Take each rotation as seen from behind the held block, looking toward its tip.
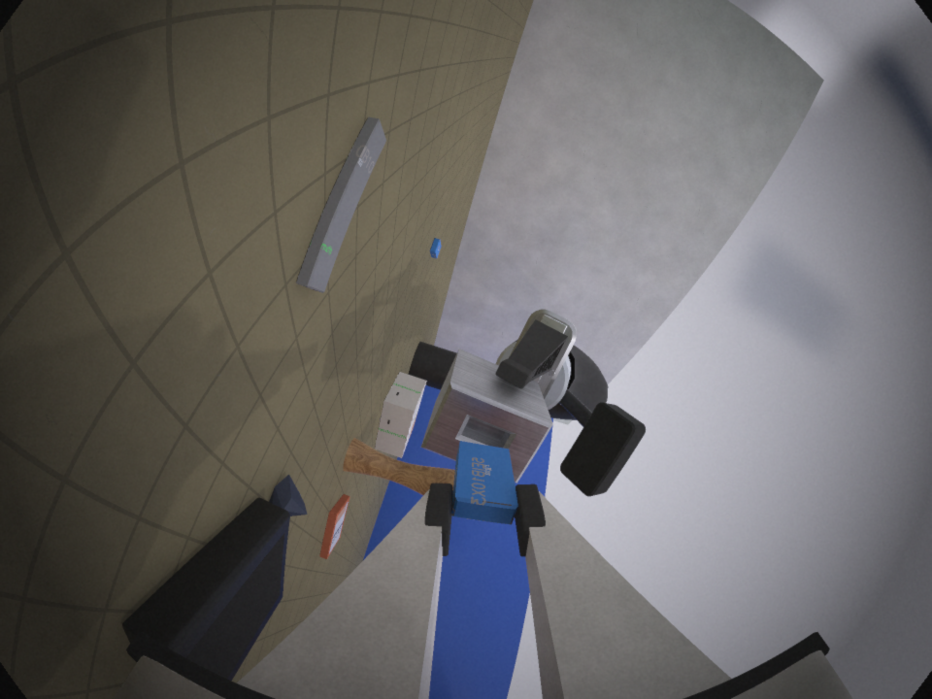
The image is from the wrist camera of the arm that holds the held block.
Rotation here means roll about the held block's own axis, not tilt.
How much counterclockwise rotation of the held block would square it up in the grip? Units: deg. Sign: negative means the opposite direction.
10
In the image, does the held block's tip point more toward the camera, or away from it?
Away
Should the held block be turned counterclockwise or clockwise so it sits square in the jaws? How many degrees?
10° counterclockwise
